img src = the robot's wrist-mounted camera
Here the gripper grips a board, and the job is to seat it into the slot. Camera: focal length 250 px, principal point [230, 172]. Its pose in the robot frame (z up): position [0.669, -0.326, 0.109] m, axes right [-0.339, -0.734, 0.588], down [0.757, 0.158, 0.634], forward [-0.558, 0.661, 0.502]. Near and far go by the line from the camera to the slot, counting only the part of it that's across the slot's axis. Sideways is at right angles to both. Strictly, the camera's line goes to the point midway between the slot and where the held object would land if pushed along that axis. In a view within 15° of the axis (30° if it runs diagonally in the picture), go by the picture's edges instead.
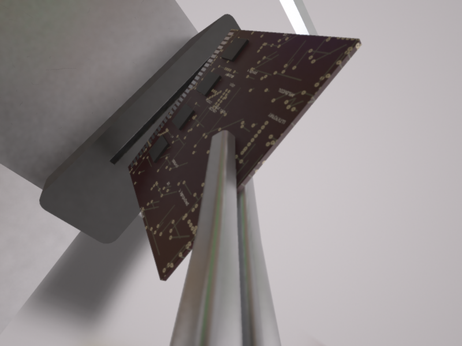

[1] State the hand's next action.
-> Tilt the board's back end 17 deg up in the image and 10 deg away from the camera, pivoting on its leading end. Roll it 12 deg clockwise, as seen from its back end. Then push it straight in.
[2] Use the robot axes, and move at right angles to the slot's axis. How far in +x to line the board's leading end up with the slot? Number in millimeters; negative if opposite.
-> +0.1
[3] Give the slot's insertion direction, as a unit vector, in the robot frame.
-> [-0.38, 0.92, 0.00]
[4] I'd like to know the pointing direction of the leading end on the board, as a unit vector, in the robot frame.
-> [-0.63, 0.75, -0.18]
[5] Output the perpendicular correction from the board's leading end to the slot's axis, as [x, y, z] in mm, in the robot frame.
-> [0.1, 0.1, -0.1]
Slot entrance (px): [168, 104]
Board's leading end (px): [179, 101]
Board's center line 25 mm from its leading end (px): [201, 122]
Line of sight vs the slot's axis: 20 deg
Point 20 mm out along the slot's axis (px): [186, 100]
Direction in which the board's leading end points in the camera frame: [-0.44, -0.47, 0.76]
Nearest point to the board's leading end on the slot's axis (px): [178, 101]
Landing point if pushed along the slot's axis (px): [168, 104]
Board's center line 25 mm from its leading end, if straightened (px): [209, 94]
